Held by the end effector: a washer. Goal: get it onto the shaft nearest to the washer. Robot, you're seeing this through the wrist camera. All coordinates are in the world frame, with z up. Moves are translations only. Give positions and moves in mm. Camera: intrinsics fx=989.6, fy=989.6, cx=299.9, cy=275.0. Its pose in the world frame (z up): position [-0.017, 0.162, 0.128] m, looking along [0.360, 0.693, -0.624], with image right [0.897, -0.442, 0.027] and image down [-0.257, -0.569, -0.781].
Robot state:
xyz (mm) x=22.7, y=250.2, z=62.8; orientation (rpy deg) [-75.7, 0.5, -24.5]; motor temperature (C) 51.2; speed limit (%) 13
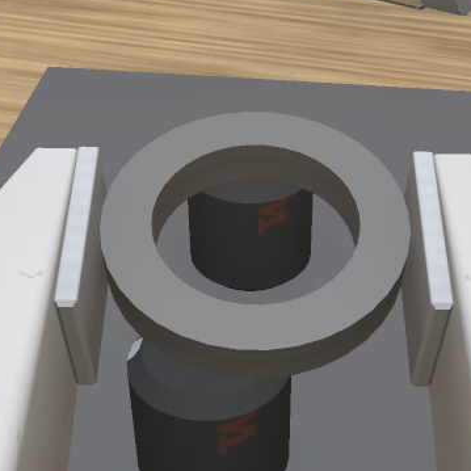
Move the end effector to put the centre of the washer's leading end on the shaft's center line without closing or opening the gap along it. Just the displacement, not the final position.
x=-6.8, y=-1.3, z=0.0

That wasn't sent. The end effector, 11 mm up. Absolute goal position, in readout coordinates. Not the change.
x=22.7, y=250.2, z=73.8
